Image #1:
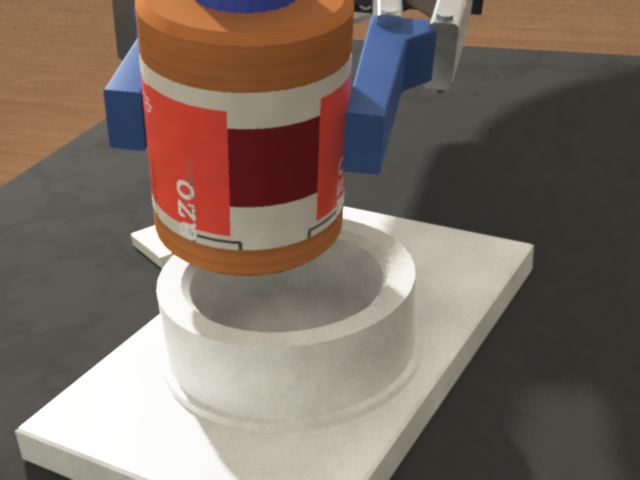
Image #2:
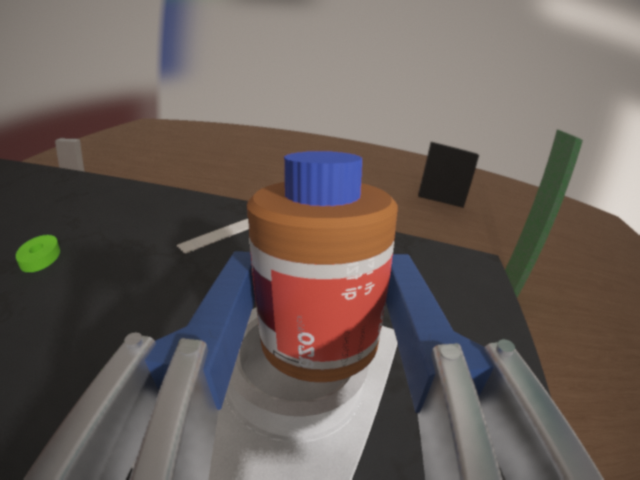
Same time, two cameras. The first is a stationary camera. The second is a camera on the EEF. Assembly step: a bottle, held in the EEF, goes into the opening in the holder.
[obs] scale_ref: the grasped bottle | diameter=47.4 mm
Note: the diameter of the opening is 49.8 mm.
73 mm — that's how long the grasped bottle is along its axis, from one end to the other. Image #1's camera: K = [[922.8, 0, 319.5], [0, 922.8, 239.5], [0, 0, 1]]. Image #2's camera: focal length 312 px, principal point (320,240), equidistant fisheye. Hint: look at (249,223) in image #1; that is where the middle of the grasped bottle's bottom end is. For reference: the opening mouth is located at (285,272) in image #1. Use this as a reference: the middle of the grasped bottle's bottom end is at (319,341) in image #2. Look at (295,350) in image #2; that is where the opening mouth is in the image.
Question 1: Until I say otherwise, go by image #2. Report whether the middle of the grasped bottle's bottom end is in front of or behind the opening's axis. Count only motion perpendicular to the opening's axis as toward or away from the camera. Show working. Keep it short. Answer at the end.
Image #2: lower end at (319,341), opening at (295,350)
Image #1: lower end at (249,223), opening at (285,272)
Let g be the gap along the axis, d the offset away from image #2's camera, and s the offset to the right in image #2
s ≈ 9.5 mm
In image #2 it looks 4.7 mm out along the axis: 0.63 g + 0.78 d - 0.04 s = 4.7
In image #1 it looks 13.2 mm out along the axis: 0.86 g - 0.49 d + 0.14 s = 13.2
Solving: g = 12.0 mm, d = -3.2 mm
Answer: In front
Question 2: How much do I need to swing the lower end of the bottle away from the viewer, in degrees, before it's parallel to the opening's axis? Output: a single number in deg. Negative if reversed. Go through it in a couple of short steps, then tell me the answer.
If it were straight, the bottle would be seen about 41° from end-on
It's seen about 47° from end-on
Its rear end leans 47 - 41 = 6° away from the viewer, so its lower end points toward the viewer
Answer: 6
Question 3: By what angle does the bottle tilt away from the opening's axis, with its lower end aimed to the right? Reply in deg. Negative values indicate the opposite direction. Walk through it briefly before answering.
Lower end at (319,341)
50 mm back along its center line: (321,226)
If it were straight, that would be at (337,235)
The difference has a component of 16.6 px to the left
At about 3.14 px/mm, that's 16.6 / 3.14 = 5.3 mm
Its rear end leans asin(5.3 / 50) = 6° that way, so its lower end points to the right
Answer: 6
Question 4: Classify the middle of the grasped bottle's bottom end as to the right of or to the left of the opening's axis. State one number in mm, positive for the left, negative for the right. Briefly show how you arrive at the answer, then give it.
Lower end at (319,341), opening at (295,350)
Gap along the axis ≈ 12.0 mm
Pushed straight in, it lands at (316,359)
Its miss has a component of 21.8 px to the right
Scale that way ≈ 2.3 px/mm
Offset = 21.8 / 2.3 = 9.5 mm
Answer: -9.5
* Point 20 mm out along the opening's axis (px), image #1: (280,202)
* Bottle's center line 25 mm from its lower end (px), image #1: (247,137)
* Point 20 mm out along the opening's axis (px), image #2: (298,319)
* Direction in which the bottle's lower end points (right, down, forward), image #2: [-0.01, 0.91, 0.41]
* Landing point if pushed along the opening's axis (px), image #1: (253,264)
